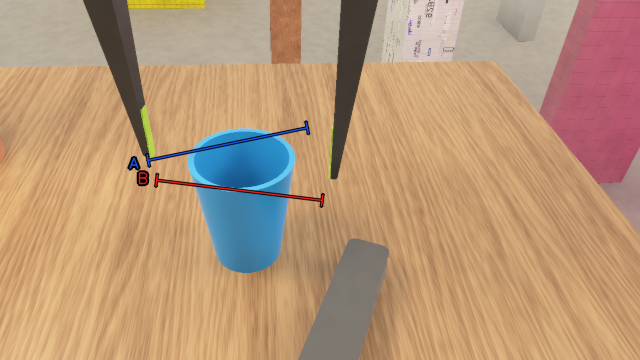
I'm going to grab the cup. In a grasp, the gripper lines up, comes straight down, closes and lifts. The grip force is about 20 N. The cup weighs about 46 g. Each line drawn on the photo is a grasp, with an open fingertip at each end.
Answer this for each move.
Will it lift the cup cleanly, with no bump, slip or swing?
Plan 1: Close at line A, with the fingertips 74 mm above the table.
No
